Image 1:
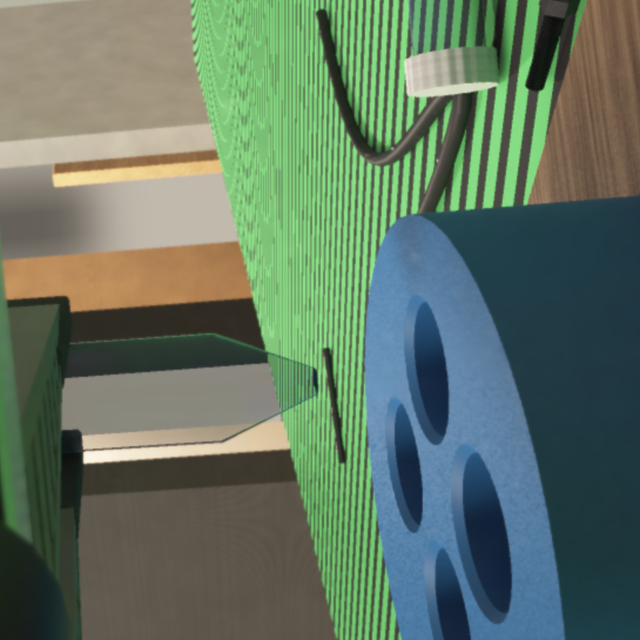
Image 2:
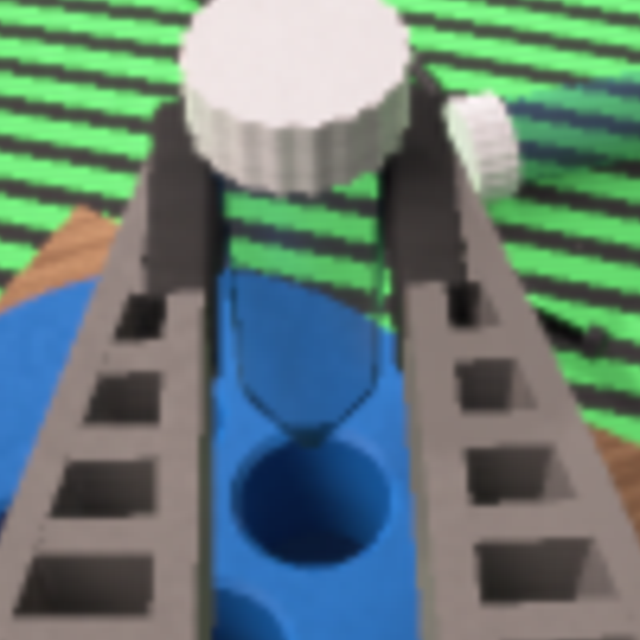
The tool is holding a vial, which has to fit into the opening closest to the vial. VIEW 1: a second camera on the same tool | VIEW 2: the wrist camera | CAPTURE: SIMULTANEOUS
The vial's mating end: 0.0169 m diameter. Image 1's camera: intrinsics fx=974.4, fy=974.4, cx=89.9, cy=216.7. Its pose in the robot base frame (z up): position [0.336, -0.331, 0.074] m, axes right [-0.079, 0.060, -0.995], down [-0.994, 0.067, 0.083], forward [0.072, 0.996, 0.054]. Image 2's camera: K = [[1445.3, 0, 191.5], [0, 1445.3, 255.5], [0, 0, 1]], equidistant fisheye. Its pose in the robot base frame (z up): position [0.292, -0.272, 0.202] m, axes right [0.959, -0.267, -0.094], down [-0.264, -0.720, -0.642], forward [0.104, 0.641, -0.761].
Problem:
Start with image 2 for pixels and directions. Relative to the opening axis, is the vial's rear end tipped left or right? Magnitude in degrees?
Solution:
0.6° right
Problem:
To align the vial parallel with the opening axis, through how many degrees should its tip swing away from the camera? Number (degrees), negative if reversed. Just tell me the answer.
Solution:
-0.4
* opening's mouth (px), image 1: [424, 368]
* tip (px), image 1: [315, 381]
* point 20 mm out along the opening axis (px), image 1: [295, 378]
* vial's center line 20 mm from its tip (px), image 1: [187, 389]
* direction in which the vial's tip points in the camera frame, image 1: [1.00, -0.07, -0.05]
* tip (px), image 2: [310, 435]
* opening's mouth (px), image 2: [314, 495]
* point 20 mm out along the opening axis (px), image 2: [310, 414]
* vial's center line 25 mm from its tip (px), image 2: [306, 314]
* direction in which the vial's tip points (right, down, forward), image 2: [0.08, 0.64, 0.77]
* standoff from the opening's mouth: 17.1 mm
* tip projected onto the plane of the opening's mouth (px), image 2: [314, 503]
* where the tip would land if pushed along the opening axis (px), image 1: [427, 372]
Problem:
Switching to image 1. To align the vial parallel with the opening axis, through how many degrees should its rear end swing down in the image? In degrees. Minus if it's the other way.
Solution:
0.4
